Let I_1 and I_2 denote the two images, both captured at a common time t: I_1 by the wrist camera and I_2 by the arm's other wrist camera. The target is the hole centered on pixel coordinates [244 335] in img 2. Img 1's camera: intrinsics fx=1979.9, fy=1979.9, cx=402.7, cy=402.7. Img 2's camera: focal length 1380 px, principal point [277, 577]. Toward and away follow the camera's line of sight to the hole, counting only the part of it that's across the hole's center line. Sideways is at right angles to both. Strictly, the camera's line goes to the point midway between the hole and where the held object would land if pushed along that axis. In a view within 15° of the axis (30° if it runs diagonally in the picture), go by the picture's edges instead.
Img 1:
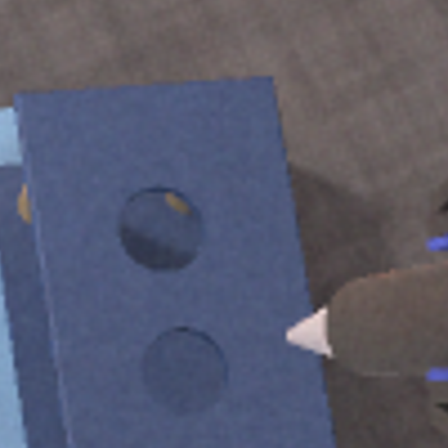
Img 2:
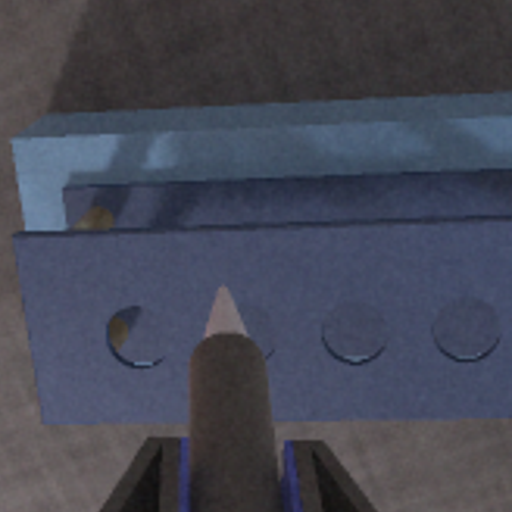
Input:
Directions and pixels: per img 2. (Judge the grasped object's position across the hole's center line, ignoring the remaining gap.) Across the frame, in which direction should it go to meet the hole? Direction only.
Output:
right

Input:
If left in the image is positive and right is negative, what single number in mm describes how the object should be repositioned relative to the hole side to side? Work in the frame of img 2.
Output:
-5.4 mm

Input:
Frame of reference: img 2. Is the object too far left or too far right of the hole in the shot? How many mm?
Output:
Left, 5.4 mm

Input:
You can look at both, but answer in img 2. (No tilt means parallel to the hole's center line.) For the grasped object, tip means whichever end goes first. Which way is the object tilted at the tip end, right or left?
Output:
Left

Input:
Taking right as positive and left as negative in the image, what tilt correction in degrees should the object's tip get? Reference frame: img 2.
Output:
10°

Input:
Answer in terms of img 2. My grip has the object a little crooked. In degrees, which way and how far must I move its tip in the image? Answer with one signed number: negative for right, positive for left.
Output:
-10°

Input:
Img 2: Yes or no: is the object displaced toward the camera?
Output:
Yes

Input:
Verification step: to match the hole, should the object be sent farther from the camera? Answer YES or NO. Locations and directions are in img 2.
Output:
YES

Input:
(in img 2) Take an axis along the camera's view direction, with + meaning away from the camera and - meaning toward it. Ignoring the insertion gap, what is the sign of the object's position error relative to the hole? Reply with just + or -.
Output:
-
